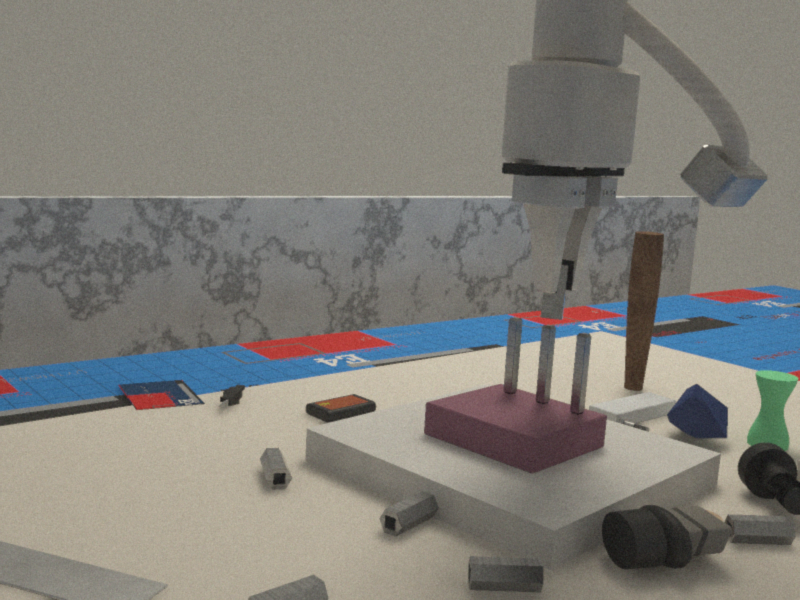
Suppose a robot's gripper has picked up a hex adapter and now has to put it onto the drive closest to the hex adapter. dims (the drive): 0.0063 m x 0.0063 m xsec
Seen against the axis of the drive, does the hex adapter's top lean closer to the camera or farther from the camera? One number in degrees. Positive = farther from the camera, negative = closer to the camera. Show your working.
If it were straight, the hex adapter would be seen about 79° from end-on
It's seen about 89° from end-on
Its top leans 89 - 79 = 10° farther from the camera, so its lower end points closer to the camera
Answer: 10

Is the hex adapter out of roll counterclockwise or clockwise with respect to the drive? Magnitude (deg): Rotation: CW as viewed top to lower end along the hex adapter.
Counterclockwise, 1 degree

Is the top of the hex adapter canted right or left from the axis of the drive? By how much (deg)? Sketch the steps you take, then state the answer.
Lower end at x=551, y=318
10 mm back along its center line: x=553, y=301
If it were straight, that would be at x=552, y=302
The difference has a component of 0.4 px right
At about 1.72 px/mm, that's 0.4 / 1.72 = 0.2 mm
Its top leans asin(0.2 / 10) = 1° that way, so its lower end points left
Answer: Right, 1 degree

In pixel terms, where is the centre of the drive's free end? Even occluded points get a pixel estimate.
x=549, y=325

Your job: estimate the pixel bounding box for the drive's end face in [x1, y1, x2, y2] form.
[543, 324, 555, 326]

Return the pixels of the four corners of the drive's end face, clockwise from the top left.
x=543, y=324, x=548, y=324, x=555, y=325, x=550, y=326

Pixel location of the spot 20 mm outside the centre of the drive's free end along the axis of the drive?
x=552, y=292

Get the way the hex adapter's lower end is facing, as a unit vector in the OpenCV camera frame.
[-0.11, 0.99, 0.01]

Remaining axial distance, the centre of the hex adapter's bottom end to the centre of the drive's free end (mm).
4.9 mm

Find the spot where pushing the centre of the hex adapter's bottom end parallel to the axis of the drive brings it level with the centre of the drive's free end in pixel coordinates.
x=550, y=326
